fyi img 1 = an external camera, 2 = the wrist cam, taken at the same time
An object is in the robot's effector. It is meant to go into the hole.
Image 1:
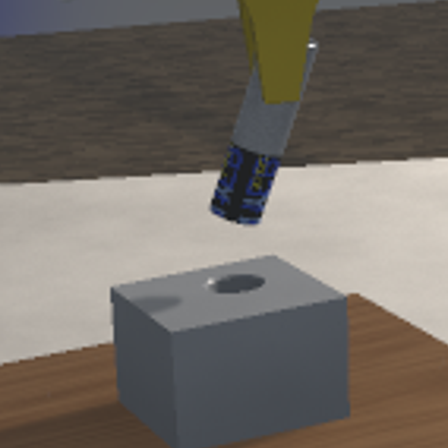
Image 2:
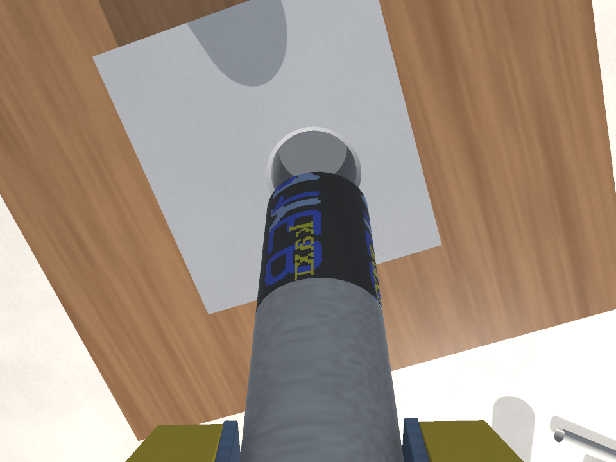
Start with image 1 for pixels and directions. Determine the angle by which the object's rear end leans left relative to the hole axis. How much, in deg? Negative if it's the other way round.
-20.1

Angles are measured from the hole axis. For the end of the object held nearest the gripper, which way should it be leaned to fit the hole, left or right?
left

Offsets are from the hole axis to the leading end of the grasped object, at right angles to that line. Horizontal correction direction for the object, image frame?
left

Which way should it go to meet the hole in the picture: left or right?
Left
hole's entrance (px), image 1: [234, 283]
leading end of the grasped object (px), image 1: [234, 216]
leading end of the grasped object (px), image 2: [317, 212]
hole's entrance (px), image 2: [313, 174]
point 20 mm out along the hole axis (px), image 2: [315, 209]
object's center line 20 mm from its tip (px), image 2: [319, 323]
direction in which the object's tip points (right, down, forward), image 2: [0.00, -0.64, 0.77]
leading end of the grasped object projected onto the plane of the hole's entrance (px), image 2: [315, 178]
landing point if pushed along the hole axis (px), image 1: [237, 283]

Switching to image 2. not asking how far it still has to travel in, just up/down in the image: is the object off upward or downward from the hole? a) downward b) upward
a

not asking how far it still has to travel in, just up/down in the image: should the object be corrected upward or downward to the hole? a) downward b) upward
b
